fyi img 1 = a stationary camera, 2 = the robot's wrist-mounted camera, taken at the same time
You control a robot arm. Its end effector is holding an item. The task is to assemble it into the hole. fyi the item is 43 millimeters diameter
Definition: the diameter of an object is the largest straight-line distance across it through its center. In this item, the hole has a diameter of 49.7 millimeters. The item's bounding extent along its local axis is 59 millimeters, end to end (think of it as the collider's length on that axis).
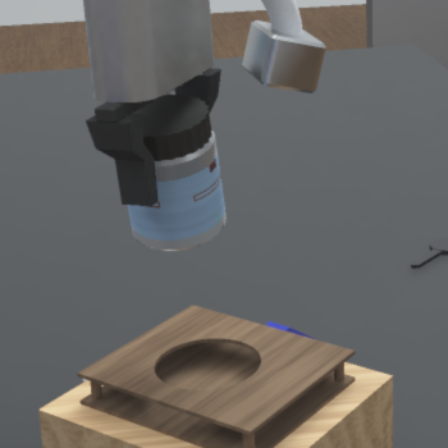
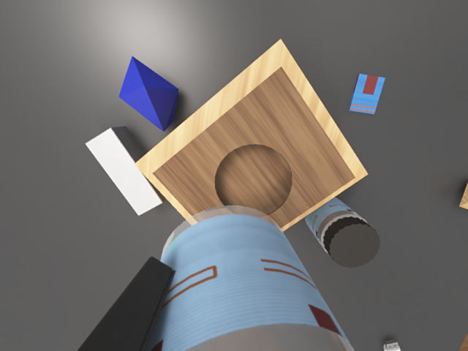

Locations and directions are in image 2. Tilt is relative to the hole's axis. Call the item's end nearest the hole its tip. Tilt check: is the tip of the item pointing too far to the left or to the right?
left
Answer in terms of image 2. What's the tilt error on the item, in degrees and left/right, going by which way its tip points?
8° left
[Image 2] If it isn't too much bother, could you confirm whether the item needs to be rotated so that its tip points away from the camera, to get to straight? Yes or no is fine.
Yes
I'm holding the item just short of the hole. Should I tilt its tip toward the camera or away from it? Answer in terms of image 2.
Away from the camera.
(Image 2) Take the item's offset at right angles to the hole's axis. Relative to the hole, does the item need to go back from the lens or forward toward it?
Forward toward the lens, 4.5 mm.
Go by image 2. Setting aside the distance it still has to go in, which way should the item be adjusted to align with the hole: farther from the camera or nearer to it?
Nearer
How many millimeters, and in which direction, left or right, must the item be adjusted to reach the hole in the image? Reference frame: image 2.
16.1 mm, right
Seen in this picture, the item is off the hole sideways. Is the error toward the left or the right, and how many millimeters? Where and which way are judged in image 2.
Toward the left, 16.1 mm
